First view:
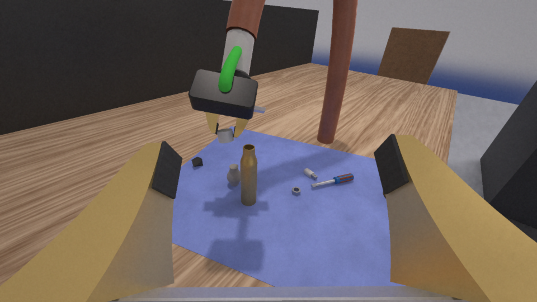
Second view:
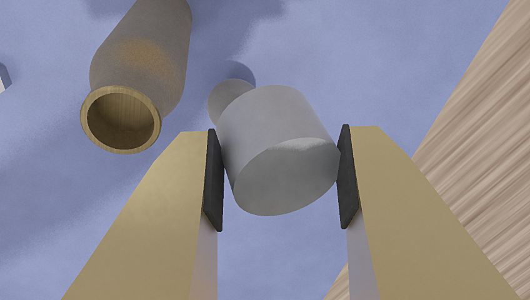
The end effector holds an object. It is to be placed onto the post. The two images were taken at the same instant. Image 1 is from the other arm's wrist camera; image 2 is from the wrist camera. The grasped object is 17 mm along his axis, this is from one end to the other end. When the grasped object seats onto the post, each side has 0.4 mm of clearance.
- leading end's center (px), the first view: (226, 141)
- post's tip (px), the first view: (248, 147)
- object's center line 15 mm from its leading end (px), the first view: (224, 131)
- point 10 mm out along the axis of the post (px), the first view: (248, 141)
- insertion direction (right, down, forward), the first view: [-0.05, 0.84, 0.54]
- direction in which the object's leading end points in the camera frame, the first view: [0.11, 0.94, 0.32]
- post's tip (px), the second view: (121, 122)
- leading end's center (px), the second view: (264, 126)
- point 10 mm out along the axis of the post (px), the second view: (112, 143)
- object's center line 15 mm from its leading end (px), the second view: (285, 172)
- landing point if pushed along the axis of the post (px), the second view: (259, 108)
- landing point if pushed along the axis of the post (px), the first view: (226, 146)

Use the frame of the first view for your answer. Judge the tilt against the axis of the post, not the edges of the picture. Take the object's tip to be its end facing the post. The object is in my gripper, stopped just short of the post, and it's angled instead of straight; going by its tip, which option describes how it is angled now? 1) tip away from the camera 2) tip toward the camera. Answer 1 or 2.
2

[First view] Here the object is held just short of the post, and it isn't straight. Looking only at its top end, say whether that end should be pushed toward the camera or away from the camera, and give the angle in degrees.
Toward the camera, 15.0°
